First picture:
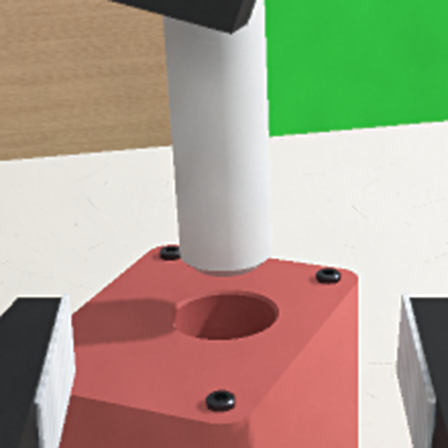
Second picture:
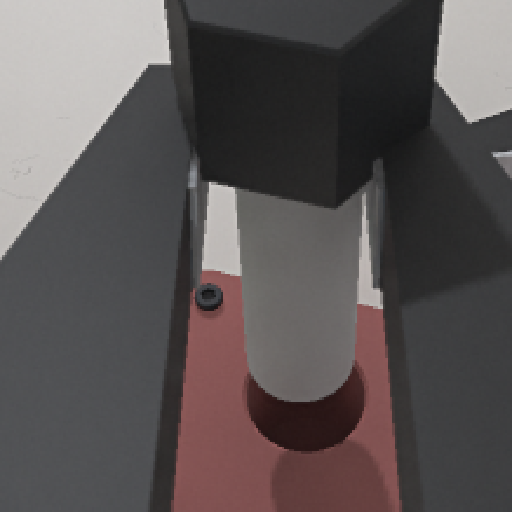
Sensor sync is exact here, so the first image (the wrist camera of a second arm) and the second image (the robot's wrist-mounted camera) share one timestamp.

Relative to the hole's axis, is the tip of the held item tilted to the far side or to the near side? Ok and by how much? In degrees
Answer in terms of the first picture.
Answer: 0°

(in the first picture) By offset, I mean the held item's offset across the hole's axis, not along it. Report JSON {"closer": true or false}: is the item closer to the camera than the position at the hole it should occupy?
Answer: {"closer": false}

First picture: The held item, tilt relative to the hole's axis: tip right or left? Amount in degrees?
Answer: 0°

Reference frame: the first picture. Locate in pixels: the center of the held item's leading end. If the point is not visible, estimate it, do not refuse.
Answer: (226,262)

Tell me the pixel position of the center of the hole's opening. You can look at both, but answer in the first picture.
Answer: (224,313)

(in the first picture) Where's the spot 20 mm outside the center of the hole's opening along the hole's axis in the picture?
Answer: (218,210)

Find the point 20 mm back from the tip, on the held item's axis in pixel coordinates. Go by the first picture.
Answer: (221,154)

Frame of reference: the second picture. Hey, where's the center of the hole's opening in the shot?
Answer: (305,394)

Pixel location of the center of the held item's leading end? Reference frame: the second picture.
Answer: (300,359)

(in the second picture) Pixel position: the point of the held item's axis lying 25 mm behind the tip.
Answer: (299,272)

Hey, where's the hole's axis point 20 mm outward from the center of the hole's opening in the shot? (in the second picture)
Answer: (306,330)

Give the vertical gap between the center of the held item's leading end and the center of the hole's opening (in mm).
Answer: 9.9 mm

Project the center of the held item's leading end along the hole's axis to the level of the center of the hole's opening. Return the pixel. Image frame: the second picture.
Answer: (300,390)

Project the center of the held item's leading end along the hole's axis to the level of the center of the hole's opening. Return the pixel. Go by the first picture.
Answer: (229,312)

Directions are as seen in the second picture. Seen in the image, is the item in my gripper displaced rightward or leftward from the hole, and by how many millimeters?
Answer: Leftward, 0.8 mm
